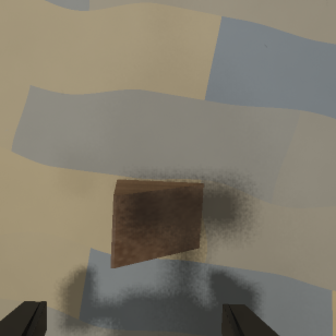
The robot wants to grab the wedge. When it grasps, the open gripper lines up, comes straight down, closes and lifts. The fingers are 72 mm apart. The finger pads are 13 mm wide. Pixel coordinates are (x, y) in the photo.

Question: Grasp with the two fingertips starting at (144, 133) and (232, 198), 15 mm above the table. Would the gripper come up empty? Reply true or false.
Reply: true
